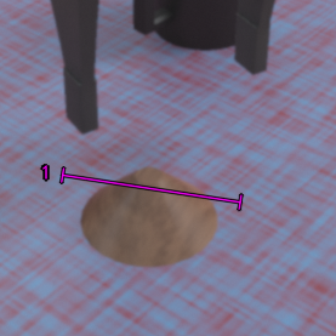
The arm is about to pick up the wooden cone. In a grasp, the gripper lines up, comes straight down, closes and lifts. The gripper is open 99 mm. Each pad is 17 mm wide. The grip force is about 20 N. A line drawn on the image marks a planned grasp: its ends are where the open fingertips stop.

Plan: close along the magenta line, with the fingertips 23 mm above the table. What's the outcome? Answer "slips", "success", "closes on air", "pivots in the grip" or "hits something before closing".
slips
